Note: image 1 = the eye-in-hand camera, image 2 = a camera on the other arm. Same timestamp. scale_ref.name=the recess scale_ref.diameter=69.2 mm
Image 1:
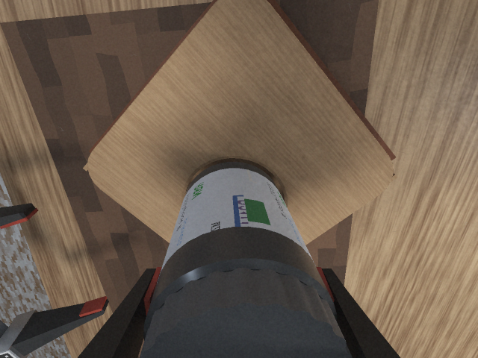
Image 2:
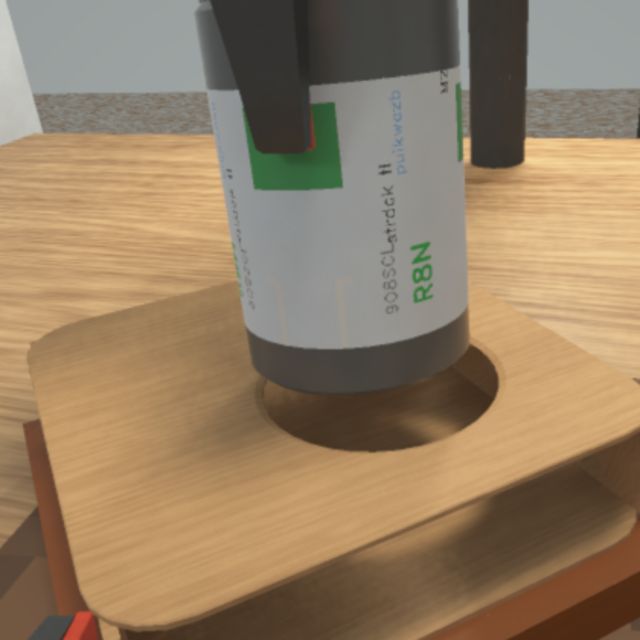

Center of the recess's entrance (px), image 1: [234, 205]
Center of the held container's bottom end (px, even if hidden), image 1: [232, 206]
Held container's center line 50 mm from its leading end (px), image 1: [236, 256]
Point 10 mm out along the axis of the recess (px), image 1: [233, 213]
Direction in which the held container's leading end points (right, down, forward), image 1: [-0.06, -0.37, 0.93]
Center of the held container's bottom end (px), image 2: [360, 349]
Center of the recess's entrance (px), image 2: [379, 377]
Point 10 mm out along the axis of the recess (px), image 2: [377, 348]
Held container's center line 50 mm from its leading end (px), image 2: [343, 174]
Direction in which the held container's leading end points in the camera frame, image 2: [0.08, 0.91, 0.40]
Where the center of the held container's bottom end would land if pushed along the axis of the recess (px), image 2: [363, 377]
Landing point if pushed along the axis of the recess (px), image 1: [233, 199]

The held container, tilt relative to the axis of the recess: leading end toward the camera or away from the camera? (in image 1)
Away

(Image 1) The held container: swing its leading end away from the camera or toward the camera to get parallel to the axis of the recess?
Toward

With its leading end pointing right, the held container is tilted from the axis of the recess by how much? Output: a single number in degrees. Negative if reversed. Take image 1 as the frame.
-5

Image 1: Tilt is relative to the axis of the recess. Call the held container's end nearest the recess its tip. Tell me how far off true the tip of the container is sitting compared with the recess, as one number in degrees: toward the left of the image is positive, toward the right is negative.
5°

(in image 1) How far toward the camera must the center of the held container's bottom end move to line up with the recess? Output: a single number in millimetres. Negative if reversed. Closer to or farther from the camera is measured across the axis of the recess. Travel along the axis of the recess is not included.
-4.8
